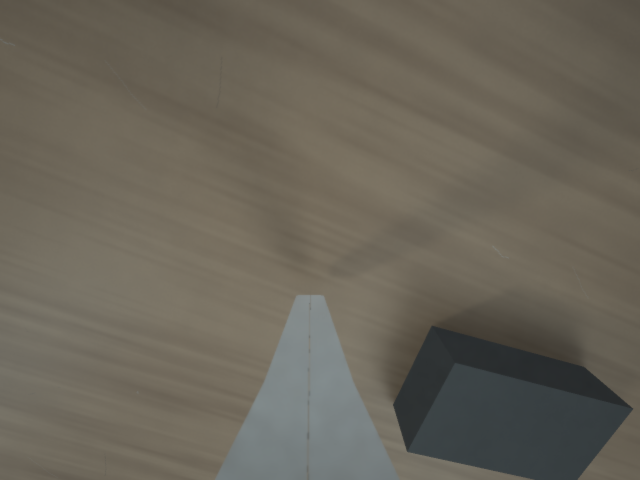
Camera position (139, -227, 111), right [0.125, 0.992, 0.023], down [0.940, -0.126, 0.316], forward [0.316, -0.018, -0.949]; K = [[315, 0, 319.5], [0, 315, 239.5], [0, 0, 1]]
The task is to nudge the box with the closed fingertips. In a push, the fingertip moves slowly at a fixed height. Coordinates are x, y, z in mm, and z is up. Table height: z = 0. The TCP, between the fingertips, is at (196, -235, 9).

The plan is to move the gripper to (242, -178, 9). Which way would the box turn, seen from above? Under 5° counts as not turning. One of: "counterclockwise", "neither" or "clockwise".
neither

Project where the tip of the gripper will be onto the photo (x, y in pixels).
(463, 380)

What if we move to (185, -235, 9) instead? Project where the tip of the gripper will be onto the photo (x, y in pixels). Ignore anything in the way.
(305, 273)

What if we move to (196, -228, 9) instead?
(329, 297)

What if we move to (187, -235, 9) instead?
(306, 277)
